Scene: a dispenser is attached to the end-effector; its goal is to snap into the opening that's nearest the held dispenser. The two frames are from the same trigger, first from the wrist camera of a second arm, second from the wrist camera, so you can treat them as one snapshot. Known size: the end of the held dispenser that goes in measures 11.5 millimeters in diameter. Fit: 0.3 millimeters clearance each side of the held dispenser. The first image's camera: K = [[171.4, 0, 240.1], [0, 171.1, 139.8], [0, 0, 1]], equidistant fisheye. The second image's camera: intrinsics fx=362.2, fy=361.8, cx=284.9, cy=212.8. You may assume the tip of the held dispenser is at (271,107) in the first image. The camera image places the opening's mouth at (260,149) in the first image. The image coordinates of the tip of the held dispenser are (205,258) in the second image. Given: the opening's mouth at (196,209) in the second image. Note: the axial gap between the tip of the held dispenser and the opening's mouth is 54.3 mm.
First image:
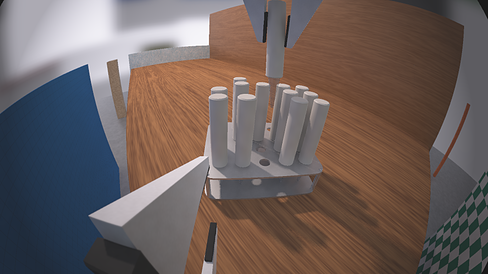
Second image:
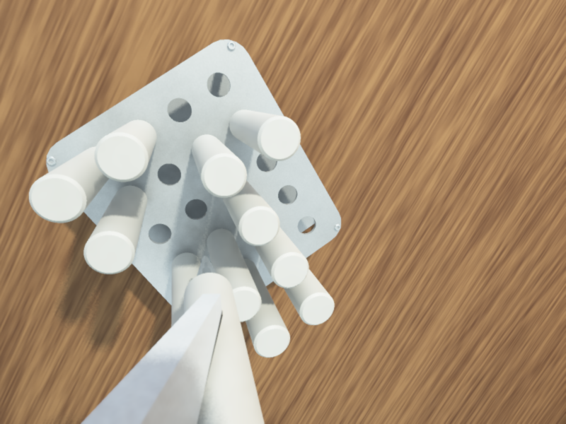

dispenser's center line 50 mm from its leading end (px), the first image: (275,58)
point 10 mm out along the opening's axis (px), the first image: (261,142)
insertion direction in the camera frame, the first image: [-0.05, 0.84, 0.54]
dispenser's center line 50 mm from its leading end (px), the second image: (211,321)
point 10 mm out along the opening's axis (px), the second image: (197,214)
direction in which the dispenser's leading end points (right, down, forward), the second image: [-0.24, -0.26, 0.93]
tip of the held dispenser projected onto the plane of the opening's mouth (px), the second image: (197,219)
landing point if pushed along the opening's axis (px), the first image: (265,150)
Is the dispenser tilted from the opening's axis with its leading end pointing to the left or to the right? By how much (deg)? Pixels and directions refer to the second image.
right, 2°
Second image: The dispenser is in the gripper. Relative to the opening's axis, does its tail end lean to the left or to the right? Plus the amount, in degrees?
left, 2°
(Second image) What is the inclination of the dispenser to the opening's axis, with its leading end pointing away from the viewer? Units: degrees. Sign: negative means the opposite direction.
2
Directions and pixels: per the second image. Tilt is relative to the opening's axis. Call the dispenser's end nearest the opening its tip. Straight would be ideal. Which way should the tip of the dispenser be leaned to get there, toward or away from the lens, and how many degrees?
Toward the lens, 2°
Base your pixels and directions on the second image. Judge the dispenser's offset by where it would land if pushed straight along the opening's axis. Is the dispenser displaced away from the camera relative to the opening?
Yes
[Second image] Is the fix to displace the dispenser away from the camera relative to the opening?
No
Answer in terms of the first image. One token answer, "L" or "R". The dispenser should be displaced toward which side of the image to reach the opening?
L
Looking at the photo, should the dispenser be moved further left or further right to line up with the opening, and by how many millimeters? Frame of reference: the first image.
Further left, 5.6 mm
